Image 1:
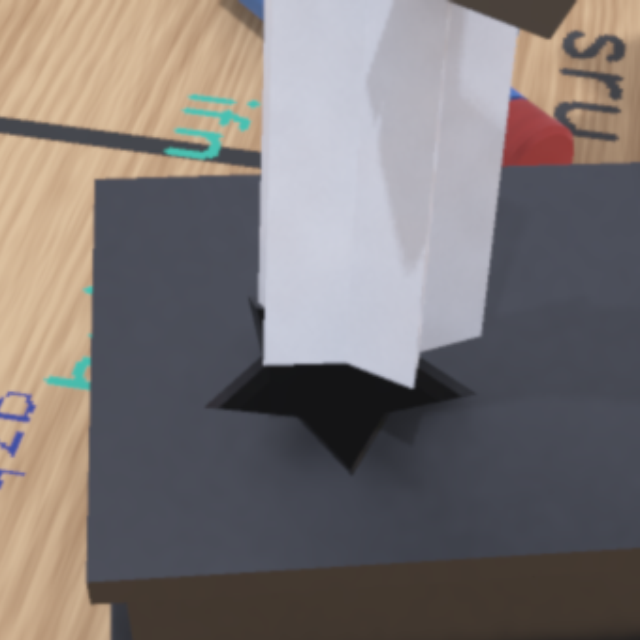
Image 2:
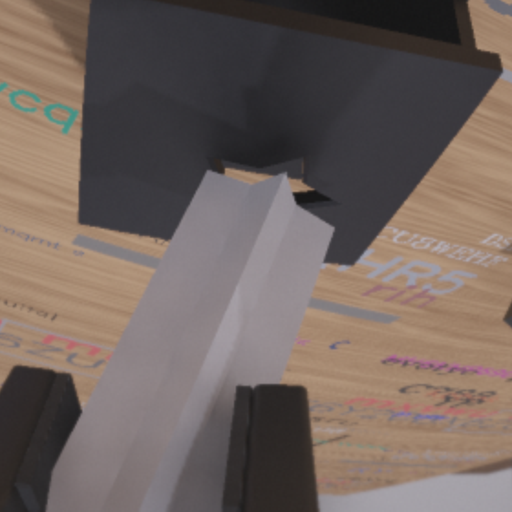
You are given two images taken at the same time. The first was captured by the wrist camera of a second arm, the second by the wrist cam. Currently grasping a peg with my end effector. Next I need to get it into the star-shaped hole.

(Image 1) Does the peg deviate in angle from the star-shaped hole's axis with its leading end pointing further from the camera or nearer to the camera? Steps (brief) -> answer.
If it were straight, the peg would be seen about 47° from end-on
It's seen about 65° from end-on
Its tail end leans 65 - 47 = 18° further from the camera, so its leading end points nearer to the camera
=> nearer
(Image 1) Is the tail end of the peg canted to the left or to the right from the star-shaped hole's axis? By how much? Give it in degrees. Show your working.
Leading end at [360, 333]
30 mm back along its center line: [378, 67]
If it were straight, that would be at [372, 107]
The difference has a component of 5.0 px to the right
At about 9.95 px/mm, that's 5.0 / 9.95 = 0.5 mm
Its tail end leans asin(0.5 / 30) = 1° that way, so its leading end points to the left
=> 1° right
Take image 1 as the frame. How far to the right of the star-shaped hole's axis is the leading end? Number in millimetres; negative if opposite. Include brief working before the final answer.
Leading end at [360, 333], star-shaped hole at [337, 369]
Gap along the axis ≈ 5.5 mm
Pushed straight in, it lands at [358, 368]
Its miss has a component of 21.0 px to the right
Scale that way ≈ 8.45 px/mm
Offset = 21.0 / 8.45 = 2.5 mm
=> 2.5
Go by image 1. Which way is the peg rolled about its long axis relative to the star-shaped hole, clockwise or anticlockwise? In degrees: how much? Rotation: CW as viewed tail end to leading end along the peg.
17° anticlockwise
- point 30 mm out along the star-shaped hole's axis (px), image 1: [345, 156]
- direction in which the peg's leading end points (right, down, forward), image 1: [-0.07, 0.83, 0.55]
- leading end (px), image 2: [265, 210]
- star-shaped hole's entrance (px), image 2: [263, 192]
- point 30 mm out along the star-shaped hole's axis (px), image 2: [257, 331]
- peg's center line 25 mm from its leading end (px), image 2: [219, 315]
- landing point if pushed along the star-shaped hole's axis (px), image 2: [266, 186]
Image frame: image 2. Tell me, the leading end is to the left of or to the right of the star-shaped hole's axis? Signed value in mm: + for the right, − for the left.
0.5
